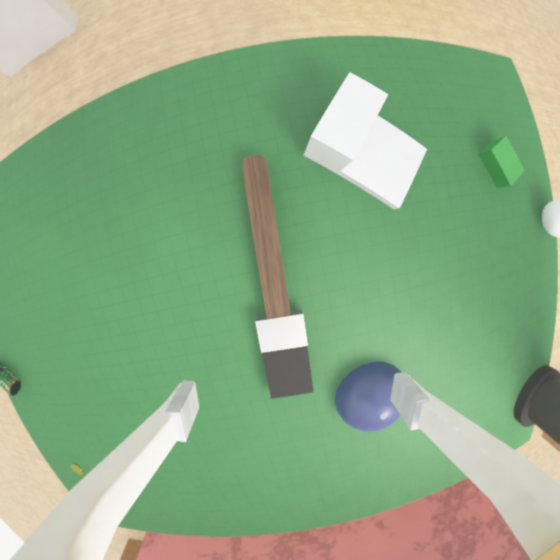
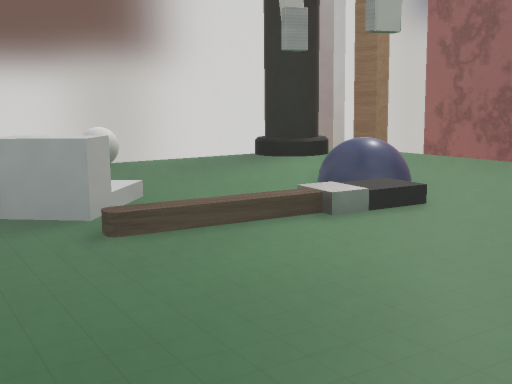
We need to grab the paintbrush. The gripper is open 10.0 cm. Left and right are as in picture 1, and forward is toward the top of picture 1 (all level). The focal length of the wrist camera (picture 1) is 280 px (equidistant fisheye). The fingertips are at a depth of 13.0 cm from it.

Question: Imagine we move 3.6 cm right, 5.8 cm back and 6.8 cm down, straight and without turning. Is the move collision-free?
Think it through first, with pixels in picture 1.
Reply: Path of the gripper's tip: (297, 395) to (333, 407)
Height above the table: 9.6 cm to 2.8 cm
After 8.8 cm, a finger hits the dome at (389, 407).
Answer: No

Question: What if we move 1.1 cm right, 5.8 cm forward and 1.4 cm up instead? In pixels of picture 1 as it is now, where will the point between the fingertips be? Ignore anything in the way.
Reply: (331, 286)

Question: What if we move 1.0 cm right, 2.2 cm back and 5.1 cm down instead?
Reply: (305, 382)

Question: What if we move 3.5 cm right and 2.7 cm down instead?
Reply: (352, 368)

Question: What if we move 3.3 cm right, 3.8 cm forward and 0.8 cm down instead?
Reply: (364, 317)

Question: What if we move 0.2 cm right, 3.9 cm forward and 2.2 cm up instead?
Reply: (309, 339)

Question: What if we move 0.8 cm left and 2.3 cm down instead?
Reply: (279, 373)

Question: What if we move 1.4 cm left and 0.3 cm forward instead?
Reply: (269, 390)
